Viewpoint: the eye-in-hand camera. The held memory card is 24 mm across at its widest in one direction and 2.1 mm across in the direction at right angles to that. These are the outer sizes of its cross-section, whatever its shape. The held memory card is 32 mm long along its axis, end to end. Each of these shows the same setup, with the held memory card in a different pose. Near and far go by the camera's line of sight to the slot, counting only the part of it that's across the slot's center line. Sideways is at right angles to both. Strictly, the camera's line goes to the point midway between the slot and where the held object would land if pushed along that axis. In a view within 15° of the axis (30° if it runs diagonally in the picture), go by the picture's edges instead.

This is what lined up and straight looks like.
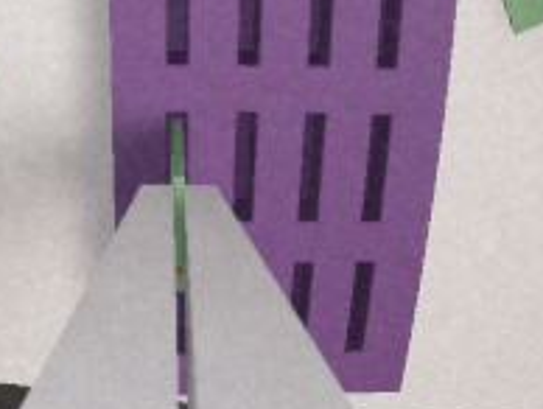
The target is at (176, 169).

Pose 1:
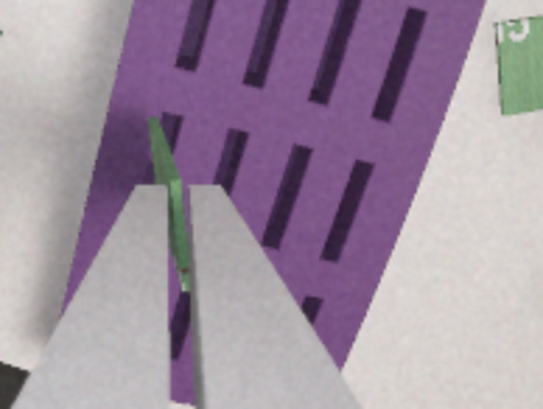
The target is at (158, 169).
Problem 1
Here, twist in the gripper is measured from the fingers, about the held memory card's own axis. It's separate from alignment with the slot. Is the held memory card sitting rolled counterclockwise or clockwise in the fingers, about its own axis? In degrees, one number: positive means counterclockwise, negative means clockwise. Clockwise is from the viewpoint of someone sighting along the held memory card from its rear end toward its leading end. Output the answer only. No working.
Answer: +6
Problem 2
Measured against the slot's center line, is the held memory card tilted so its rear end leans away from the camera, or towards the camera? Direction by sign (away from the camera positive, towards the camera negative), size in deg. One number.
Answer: +2
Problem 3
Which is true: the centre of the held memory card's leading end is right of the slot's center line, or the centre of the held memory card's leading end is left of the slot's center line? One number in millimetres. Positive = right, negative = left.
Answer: 0.0
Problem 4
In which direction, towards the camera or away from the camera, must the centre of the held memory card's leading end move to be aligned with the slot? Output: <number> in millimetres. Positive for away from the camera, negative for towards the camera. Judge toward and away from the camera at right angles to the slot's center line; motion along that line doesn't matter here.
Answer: +2.0
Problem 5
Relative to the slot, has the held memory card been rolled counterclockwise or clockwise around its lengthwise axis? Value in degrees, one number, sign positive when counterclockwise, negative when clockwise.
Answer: +20
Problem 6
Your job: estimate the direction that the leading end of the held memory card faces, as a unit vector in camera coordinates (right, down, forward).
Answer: [-0.14, -0.46, 0.88]

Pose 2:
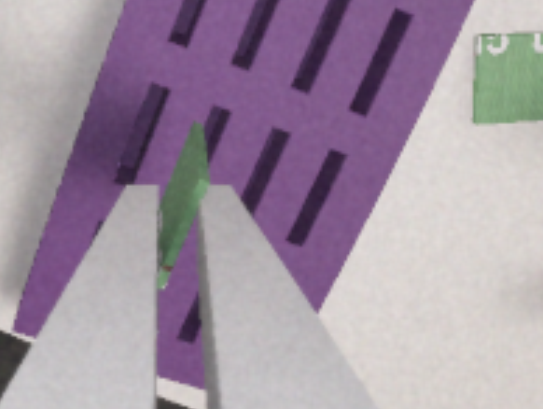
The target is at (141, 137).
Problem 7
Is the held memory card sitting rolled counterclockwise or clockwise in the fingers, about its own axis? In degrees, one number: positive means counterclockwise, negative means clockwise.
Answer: -21
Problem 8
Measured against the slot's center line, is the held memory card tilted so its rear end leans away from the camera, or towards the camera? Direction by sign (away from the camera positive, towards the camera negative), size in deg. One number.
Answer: 0
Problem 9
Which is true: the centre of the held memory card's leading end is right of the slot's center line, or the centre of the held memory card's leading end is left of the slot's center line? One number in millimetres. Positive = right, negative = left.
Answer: +8.6
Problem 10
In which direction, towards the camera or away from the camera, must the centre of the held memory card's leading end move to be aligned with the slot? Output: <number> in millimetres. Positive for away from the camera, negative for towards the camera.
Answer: -2.8
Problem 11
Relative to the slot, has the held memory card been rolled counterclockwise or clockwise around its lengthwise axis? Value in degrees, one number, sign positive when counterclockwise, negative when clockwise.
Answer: 0
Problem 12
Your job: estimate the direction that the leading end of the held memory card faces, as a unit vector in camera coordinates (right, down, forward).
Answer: [0.00, -0.43, 0.90]

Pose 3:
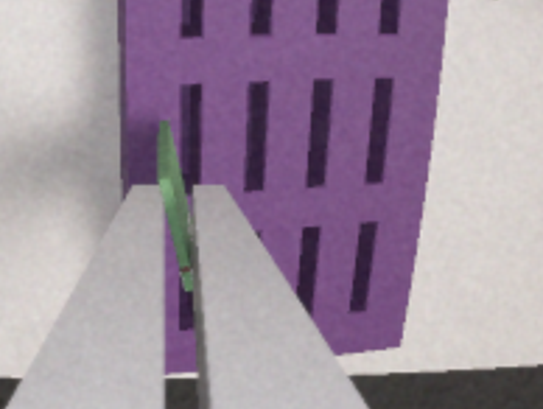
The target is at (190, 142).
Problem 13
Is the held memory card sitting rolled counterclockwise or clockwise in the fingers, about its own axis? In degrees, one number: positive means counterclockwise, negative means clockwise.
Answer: +12
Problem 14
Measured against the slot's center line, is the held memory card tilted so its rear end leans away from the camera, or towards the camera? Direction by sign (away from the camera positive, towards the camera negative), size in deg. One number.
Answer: -4
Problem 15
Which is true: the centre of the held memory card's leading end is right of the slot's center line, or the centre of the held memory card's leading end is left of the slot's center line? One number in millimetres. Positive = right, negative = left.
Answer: -5.7
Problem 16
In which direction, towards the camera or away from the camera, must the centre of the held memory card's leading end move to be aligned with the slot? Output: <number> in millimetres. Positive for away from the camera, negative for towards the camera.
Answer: -3.3
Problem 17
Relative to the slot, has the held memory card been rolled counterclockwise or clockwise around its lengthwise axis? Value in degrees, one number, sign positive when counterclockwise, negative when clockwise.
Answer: +12
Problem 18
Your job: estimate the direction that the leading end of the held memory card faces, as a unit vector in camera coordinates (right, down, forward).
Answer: [0.00, -0.43, 0.90]

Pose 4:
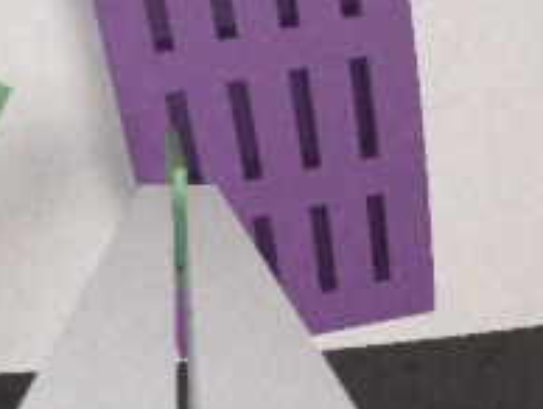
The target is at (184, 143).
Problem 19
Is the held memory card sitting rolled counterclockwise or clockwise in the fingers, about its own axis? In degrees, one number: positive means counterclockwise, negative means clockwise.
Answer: 0
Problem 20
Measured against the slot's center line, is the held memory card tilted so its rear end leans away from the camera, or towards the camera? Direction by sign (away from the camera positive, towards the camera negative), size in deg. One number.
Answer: -6
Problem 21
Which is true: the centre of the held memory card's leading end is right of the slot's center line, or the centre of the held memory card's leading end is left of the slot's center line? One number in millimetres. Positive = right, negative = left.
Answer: -3.4
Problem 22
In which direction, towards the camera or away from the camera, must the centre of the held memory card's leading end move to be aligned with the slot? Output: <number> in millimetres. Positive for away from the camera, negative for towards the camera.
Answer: -0.5
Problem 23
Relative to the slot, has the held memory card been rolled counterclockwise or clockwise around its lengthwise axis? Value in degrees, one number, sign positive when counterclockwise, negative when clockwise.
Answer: -12
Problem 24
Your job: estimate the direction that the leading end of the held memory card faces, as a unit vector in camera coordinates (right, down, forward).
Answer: [-0.04, -0.33, 0.94]

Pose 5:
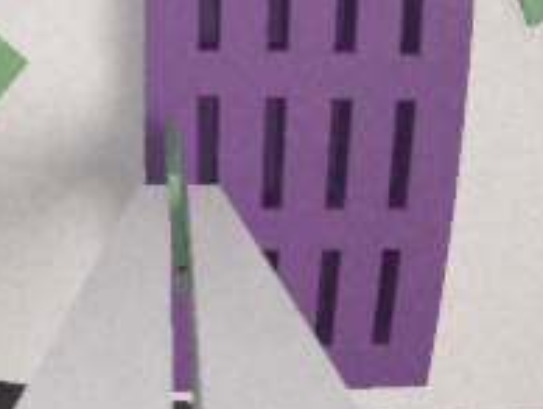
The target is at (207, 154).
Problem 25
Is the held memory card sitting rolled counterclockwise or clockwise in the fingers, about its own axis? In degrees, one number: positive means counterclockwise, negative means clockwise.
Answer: +5
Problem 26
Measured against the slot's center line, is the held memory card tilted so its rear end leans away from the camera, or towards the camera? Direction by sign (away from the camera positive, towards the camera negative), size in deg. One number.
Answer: +3
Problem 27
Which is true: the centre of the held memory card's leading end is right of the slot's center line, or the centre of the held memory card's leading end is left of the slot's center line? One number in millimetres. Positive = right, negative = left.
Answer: -7.4
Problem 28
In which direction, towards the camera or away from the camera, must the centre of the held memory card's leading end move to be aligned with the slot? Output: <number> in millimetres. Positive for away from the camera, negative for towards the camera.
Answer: -2.1
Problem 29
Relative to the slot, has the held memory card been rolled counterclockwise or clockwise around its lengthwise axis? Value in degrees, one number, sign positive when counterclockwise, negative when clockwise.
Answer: +5
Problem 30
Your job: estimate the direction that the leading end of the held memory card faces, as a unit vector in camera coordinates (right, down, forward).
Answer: [0.00, -0.40, 0.92]
